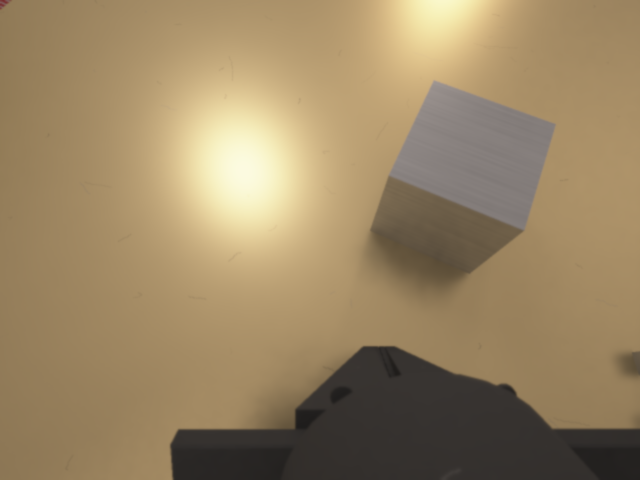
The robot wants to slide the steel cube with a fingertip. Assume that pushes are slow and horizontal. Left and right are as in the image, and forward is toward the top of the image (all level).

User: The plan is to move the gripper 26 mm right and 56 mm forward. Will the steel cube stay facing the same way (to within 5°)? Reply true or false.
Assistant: true

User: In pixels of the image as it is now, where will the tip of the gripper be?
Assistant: (433, 223)

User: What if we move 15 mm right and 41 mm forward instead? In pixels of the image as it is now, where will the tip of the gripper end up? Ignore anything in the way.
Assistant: (410, 256)

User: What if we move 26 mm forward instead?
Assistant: (374, 292)
